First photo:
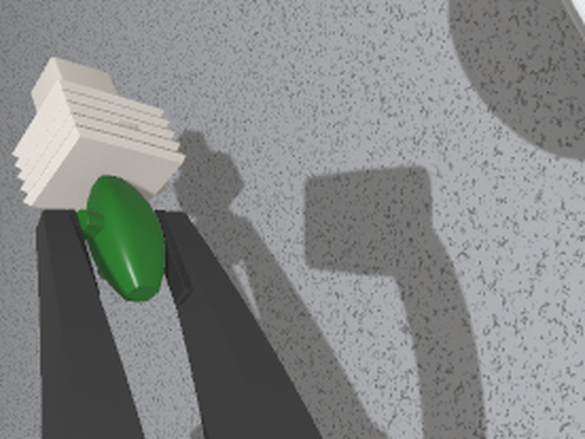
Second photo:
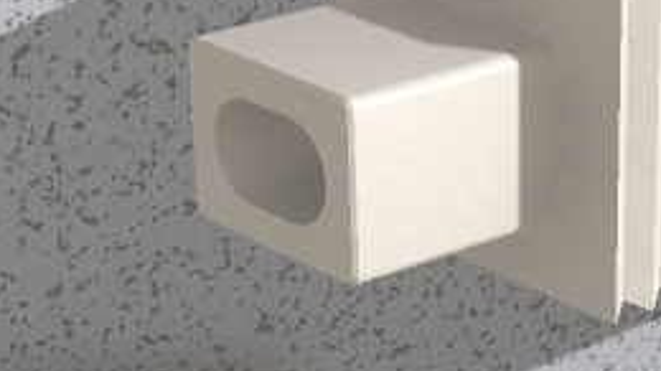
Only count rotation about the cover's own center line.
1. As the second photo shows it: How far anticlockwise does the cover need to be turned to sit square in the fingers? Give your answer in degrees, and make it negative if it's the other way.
-13.0
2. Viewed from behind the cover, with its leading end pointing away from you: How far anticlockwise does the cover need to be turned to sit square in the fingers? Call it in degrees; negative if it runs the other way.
13.0
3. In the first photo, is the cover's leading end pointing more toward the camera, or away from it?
away
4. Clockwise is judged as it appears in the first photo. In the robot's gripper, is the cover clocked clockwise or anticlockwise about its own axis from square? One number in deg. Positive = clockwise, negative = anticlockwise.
13.0
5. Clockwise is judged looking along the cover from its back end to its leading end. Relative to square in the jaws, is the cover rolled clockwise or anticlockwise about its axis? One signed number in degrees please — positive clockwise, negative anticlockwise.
13.0
